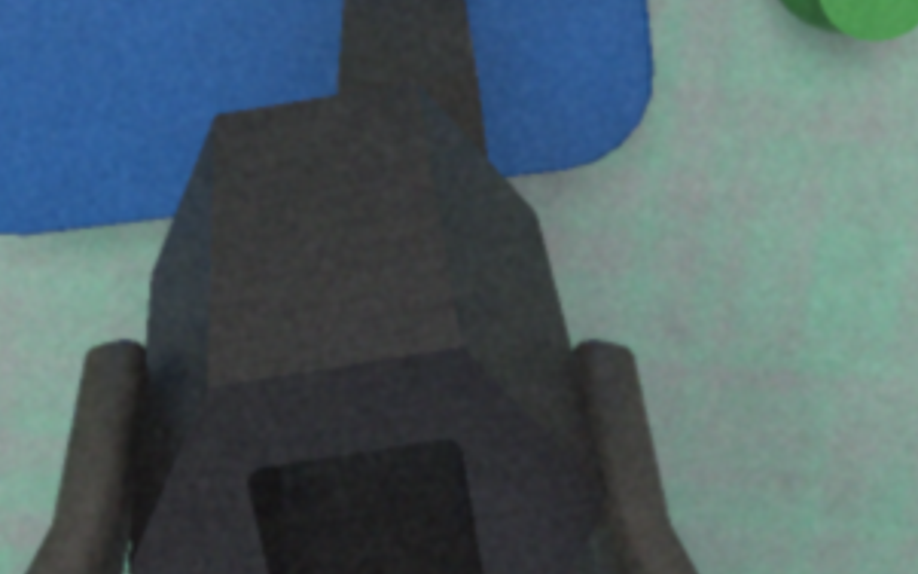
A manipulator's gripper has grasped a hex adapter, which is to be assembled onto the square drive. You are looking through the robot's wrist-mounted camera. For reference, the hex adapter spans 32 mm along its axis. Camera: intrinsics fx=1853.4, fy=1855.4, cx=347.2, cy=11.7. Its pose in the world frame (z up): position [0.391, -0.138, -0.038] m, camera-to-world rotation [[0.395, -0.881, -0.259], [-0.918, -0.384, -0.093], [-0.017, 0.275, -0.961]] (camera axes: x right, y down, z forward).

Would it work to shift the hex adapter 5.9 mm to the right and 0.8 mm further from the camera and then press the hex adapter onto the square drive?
No. Swing the hex adapter's back end 4° to the left and 10° nearer to the camera, pivoting on its leading end. Then make that move, and push it straight on.

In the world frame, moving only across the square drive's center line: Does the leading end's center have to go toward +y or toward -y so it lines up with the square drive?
-y

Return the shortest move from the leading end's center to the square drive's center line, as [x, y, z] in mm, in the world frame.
[1.7, -5.8, 0.0]

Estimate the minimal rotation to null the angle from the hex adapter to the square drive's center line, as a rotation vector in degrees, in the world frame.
[-8, 8, 0]

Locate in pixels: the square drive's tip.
(414, 147)

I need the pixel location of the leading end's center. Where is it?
(343, 241)

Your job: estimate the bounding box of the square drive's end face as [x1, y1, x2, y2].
[334, 70, 493, 221]

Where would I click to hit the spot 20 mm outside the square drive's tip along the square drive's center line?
(419, 234)

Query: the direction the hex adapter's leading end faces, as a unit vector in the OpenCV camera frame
[-0.05, -0.44, 0.89]

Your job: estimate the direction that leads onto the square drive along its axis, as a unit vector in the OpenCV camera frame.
[0.02, -0.27, 0.96]

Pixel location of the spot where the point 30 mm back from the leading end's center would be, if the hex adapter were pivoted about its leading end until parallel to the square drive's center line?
(333, 434)

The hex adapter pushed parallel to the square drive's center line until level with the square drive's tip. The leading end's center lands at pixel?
(348, 138)
